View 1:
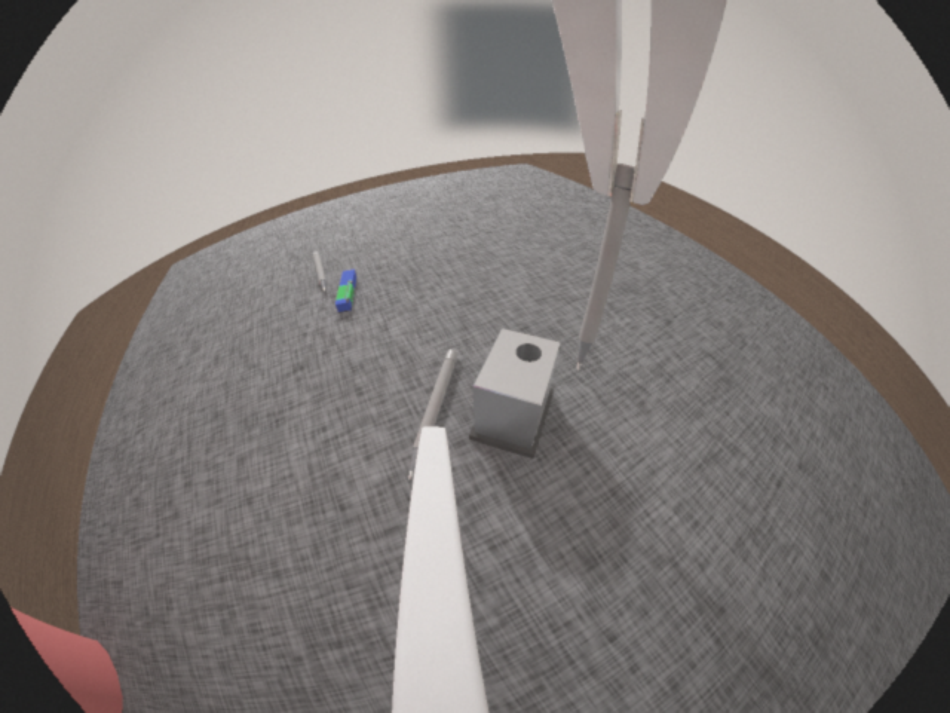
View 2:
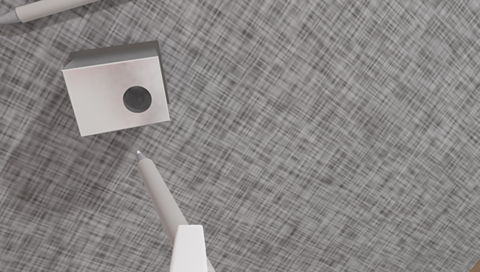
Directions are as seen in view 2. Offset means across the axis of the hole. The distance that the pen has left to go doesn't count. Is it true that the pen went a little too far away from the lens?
Yes
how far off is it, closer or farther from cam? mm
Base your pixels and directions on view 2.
farther, 31 mm
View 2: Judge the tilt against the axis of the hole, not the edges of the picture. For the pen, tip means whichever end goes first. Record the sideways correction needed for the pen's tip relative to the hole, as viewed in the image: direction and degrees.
Right, 11°
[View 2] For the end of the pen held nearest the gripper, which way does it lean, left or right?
right
